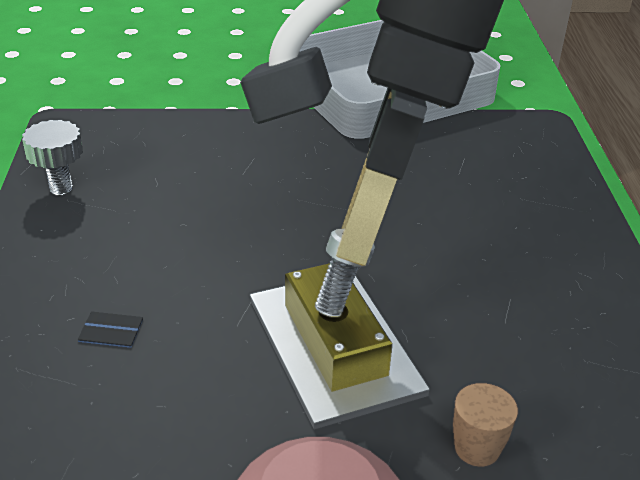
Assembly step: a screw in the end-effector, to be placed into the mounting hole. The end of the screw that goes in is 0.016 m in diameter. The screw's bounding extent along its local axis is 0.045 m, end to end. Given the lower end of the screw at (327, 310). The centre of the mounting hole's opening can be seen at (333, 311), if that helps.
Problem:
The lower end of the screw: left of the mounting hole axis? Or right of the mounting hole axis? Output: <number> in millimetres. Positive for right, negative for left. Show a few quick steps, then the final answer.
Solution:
Leading end at (327, 310), mounting hole at (333, 311)
Gap along the axis ≈ 3.1 mm
Pushed straight in, it lands at (327, 314)
Its miss has a component of 5.4 px left
Scale that way ≈ 1.8 px/mm
Offset = 5.4 / 1.8 = 3.0 mm
Final answer: -3.0
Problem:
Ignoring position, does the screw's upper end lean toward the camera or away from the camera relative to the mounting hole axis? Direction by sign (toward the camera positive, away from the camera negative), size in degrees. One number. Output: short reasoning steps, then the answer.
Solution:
If it were straight, the screw would be seen about 47° from end-on
It's seen about 67° from end-on
Its upper end leans 67 - 47 = 20° away from the camera, so its leading end points toward the camera
Final answer: -20
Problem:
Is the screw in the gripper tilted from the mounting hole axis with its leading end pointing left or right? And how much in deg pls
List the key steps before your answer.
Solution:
Leading end at (327, 310)
30 mm back along its center line: (345, 262)
If it were straight, that would be at (329, 268)
The difference has a component of 15.0 px right
At about 1.86 px/mm, that's 15.0 / 1.86 = 8.1 mm
Its upper end leans asin(8.1 / 30) = 16° that way, so its leading end points left
Final answer: 16° left
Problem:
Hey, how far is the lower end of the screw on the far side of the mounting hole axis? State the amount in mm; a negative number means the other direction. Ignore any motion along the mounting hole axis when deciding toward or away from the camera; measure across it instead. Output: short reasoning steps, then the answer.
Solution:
Leading end at (327, 310), mounting hole at (333, 311)
Gap along the axis ≈ 3.1 mm
Pushed straight in, it lands at (327, 314)
Its miss has a component of 3.6 px toward the camera
Scale that way ≈ 1.22 px/mm
Offset = 3.6 / 1.22 = 3.0 mm
Final answer: -3.0
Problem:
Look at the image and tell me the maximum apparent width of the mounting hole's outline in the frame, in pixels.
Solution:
30
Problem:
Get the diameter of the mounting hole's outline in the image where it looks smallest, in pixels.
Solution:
20
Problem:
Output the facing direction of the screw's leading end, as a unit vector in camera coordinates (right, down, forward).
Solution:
[-0.31, 0.90, 0.32]
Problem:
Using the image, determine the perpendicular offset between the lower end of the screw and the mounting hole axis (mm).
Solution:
4.2
